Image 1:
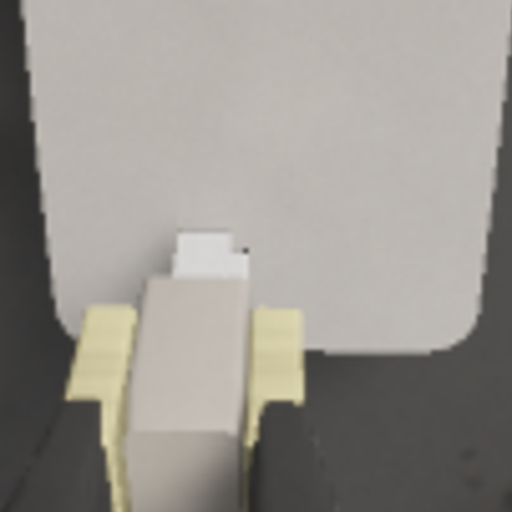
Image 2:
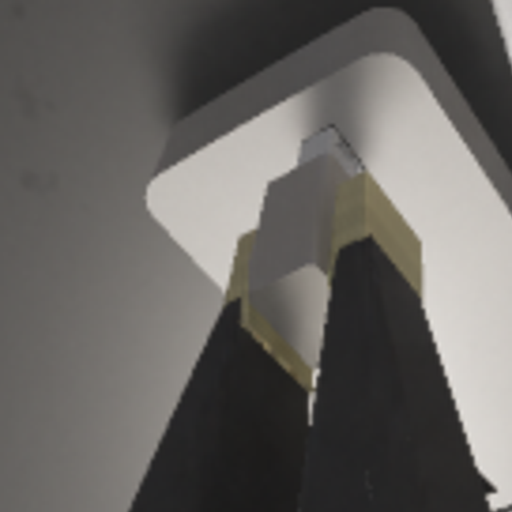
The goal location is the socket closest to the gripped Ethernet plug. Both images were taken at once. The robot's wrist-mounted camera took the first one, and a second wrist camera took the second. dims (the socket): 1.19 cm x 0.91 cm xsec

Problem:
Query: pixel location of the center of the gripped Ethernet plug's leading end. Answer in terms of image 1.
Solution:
(206, 266)
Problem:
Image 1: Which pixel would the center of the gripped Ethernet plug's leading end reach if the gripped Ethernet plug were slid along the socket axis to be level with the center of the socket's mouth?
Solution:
(206, 265)
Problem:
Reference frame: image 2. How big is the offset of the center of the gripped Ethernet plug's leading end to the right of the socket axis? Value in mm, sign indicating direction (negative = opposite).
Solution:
0
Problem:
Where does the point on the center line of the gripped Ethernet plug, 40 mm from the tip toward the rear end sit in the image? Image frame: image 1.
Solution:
(186, 478)
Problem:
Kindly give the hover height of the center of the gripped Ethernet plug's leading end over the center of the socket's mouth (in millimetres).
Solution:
0 mm
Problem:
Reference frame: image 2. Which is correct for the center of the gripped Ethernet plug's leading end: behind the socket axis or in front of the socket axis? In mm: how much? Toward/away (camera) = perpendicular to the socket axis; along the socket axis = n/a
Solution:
0 mm
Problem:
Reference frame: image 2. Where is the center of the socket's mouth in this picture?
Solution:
(335, 157)
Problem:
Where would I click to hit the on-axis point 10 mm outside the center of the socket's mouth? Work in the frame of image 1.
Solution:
(201, 308)
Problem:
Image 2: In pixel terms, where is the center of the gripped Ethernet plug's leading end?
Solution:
(335, 157)
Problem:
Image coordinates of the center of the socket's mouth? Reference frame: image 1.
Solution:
(206, 265)
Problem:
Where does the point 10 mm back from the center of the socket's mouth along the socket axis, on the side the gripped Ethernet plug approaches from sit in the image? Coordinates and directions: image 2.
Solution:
(331, 189)
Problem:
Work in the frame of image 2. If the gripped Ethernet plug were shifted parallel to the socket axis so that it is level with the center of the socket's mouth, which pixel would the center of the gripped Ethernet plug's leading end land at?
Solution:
(335, 157)
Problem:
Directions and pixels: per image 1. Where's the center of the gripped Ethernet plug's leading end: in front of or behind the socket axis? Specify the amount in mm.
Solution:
0 mm
